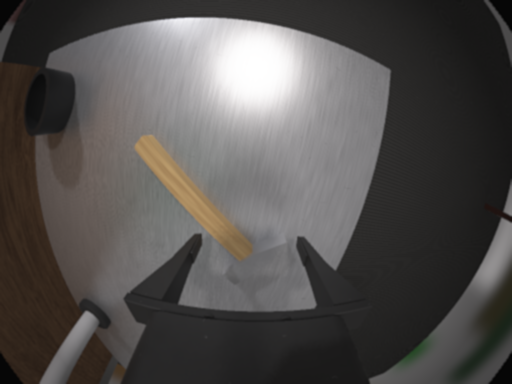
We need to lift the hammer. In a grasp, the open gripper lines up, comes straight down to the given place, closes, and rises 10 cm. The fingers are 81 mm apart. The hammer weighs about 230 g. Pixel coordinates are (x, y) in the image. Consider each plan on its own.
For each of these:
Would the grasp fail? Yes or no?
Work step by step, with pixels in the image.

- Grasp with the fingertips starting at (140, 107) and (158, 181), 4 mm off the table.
Way in: clear.
The fingers overlap it by 11 mm from their tips.
They meet a corner or a slope.
That's too steep for friction to hold.
Answer: Yes

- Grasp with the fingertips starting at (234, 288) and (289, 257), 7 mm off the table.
Way in: clear.
Between the pads: nothing. They close 9 mm to the side of it.
Answer: Yes
